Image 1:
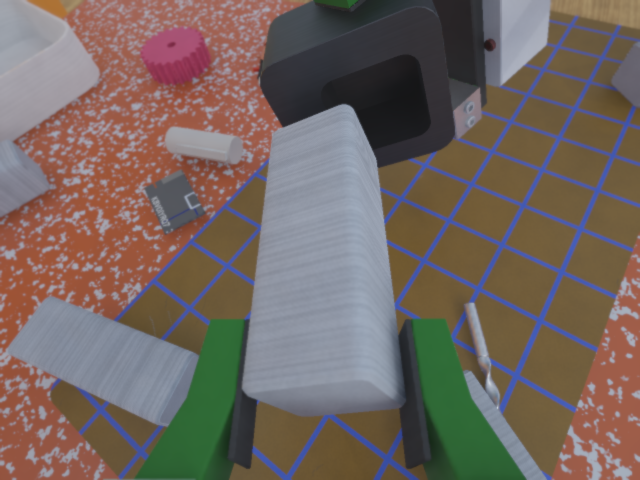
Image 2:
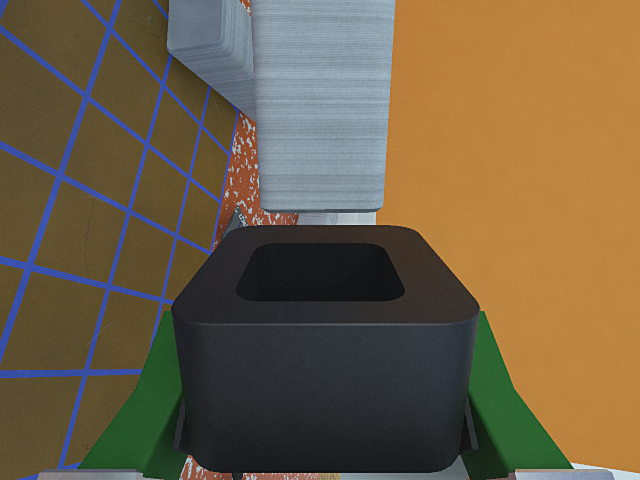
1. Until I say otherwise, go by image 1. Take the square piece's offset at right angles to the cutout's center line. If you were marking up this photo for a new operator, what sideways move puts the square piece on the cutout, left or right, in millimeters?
Right, 18.7 mm
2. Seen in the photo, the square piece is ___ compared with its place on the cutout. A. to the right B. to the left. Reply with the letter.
B
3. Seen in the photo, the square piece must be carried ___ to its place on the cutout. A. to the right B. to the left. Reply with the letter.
A
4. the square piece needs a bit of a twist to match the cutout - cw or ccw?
cw
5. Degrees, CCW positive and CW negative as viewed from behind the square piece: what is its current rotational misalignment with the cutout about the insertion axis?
3°
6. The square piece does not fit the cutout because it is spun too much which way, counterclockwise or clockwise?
counterclockwise
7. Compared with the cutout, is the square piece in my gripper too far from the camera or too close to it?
It's too far from the camera.
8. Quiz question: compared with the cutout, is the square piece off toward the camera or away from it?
Away from it
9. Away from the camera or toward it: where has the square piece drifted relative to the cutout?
Away from it
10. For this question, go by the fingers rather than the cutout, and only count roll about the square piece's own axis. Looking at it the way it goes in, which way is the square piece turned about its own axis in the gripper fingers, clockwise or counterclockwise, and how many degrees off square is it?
25° counterclockwise
